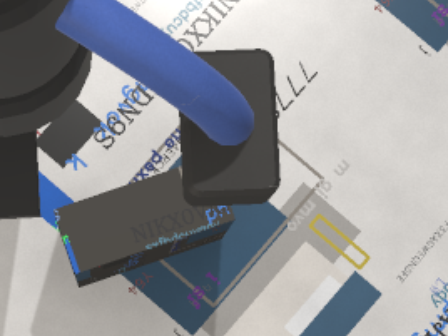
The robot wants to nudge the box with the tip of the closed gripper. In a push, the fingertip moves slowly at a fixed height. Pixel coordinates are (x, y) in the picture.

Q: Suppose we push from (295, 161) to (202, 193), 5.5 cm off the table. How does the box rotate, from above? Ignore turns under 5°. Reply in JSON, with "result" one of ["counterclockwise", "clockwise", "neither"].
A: {"result": "neither"}

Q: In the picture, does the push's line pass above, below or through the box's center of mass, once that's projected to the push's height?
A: Through it
